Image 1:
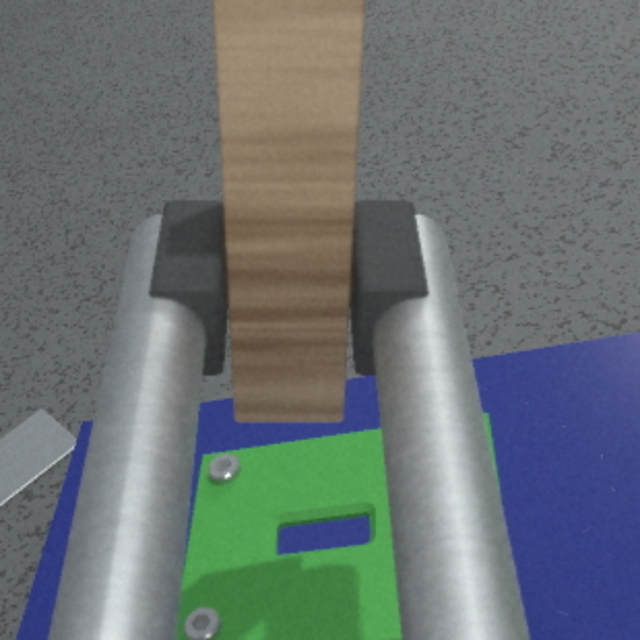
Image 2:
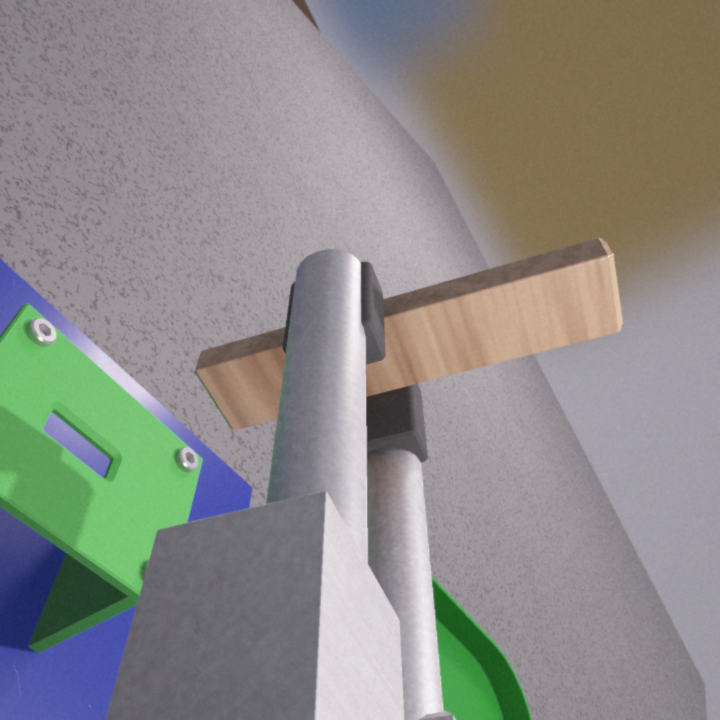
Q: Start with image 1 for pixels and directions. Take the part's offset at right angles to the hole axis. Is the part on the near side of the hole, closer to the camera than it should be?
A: Yes
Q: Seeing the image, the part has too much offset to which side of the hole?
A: The right
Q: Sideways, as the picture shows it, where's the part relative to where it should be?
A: Too far right
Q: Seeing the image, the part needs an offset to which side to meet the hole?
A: The left
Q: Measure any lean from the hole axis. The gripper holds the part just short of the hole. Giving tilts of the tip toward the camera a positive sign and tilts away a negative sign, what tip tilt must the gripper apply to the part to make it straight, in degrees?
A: +7°
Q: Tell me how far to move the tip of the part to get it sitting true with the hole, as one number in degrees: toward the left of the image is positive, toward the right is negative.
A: -14°
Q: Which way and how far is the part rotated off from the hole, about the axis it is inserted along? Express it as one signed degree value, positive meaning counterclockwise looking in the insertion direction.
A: +3°
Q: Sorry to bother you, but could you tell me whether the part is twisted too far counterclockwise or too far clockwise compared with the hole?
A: Counterclockwise
